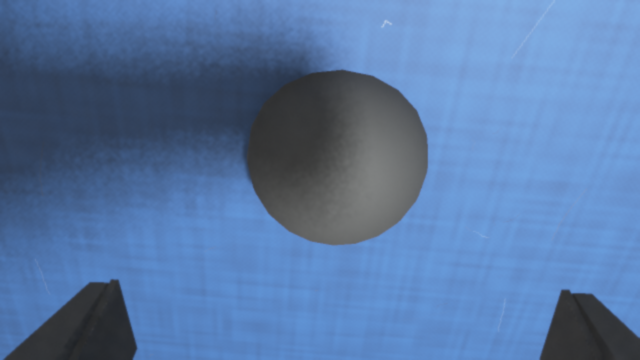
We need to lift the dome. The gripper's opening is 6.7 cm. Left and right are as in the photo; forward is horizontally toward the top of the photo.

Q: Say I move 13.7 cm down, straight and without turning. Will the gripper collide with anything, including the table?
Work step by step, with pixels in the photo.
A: Path of the gripper's tip: [336, 319] to [340, 44]
Height above the table: 13.1 cm to -0.7 cm
After 13.2 cm, a finger hits the table at [435, 30].
Answer: Yes

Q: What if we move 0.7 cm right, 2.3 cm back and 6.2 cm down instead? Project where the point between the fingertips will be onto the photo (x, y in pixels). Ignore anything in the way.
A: [363, 211]

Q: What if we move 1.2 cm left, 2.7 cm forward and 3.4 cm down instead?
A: [275, 79]

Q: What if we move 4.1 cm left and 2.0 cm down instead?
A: [125, 234]
